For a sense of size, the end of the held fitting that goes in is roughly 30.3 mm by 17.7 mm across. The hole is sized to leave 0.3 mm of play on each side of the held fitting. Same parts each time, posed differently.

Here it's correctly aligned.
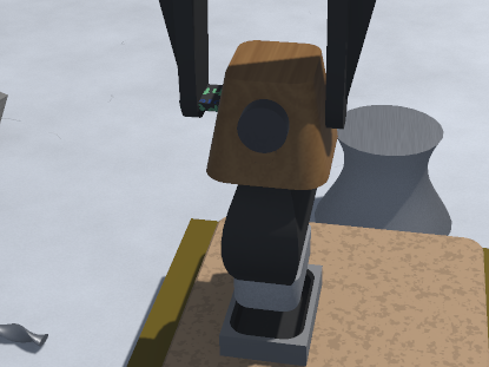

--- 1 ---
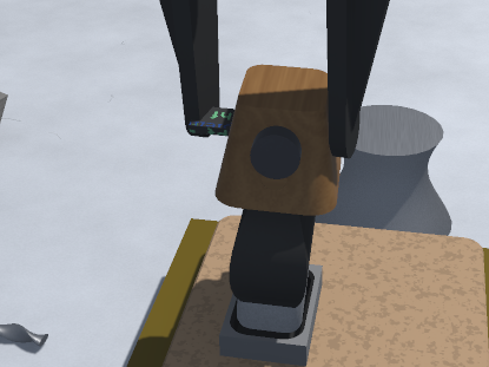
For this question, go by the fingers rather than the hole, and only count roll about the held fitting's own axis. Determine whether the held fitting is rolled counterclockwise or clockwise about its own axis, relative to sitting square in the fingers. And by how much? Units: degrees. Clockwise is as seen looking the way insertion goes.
counterclockwise, 12°
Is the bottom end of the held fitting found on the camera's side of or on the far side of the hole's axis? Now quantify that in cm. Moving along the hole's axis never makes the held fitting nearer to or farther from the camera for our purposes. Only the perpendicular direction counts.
0.0 cm
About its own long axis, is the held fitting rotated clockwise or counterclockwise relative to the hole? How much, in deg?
counterclockwise, 3°
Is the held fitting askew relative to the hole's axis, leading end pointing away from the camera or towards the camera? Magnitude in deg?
0°
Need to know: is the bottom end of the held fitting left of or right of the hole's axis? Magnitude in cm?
0.0 cm

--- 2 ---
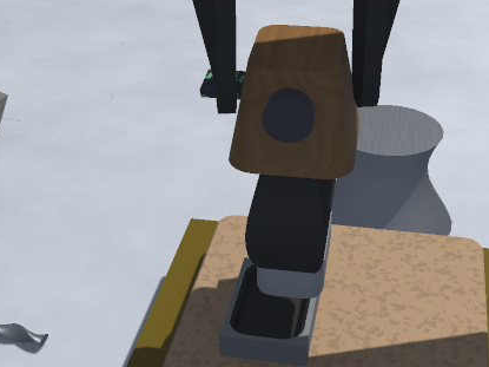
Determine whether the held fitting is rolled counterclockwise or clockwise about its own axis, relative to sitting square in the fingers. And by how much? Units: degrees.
clockwise, 15°
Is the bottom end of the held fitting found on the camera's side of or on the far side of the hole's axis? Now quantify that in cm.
camera's side, 0.1 cm
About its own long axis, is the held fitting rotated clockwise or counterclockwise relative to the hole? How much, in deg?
counterclockwise, 1°
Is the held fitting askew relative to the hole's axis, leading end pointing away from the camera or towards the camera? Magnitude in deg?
away, 3°
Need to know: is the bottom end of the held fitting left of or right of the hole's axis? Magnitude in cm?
right, 0.6 cm

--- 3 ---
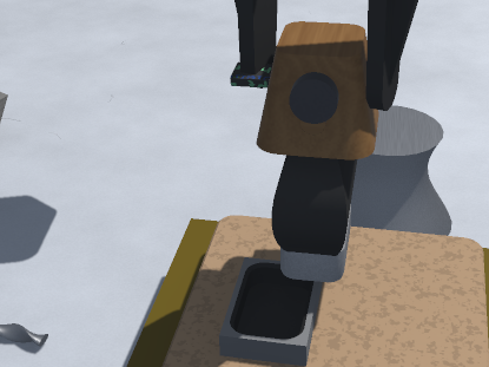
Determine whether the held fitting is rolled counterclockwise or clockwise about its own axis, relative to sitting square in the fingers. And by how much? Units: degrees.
counterclockwise, 16°
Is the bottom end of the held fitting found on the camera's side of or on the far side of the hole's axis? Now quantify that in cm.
far side, 1.2 cm
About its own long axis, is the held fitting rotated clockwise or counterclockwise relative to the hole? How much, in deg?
counterclockwise, 1°
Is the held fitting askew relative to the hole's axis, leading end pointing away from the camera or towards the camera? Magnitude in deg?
towards, 2°
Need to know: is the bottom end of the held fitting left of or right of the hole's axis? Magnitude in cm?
right, 1.2 cm

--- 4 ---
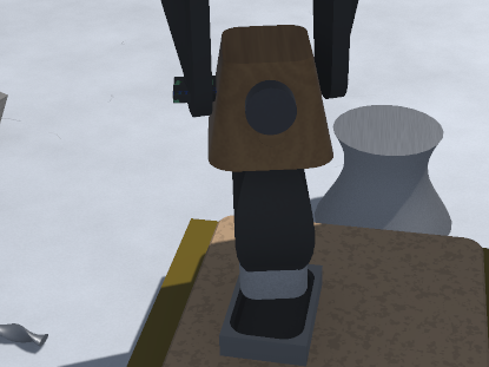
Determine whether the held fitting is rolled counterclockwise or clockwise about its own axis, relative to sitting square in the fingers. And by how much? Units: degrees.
clockwise, 13°
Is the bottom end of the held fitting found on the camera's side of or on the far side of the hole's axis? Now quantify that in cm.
camera's side, 0.2 cm
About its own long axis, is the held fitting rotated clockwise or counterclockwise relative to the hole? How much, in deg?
counterclockwise, 13°
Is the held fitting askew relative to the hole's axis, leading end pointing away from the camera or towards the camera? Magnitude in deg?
towards, 2°
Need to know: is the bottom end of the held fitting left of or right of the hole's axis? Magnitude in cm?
left, 0.1 cm

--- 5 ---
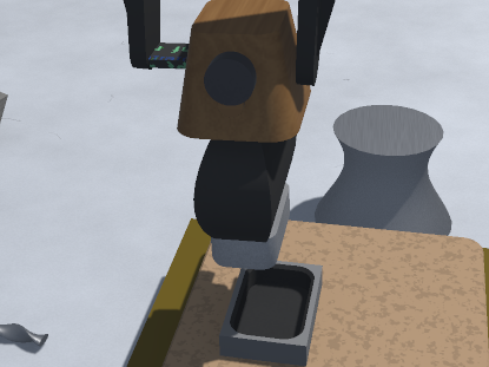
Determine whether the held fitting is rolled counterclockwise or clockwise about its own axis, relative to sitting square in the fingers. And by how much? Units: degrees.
0°
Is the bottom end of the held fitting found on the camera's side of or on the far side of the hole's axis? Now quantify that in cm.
far side, 0.3 cm
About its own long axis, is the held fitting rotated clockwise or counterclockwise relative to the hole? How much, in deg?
0°
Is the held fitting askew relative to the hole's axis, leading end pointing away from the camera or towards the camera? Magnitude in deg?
towards, 1°
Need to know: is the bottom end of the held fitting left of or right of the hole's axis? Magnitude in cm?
left, 0.6 cm

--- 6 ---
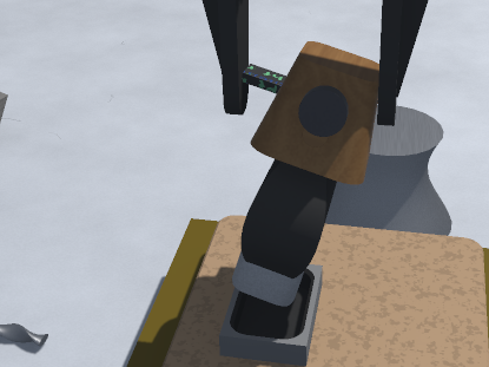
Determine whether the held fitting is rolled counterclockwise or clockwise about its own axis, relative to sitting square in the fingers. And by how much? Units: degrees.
0°
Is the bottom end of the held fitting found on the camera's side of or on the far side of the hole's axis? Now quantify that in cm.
far side, 0.3 cm
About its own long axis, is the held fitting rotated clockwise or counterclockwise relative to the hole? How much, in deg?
clockwise, 2°
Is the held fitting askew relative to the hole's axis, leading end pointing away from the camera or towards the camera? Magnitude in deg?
towards, 9°
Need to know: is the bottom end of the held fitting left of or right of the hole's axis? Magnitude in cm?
left, 0.2 cm
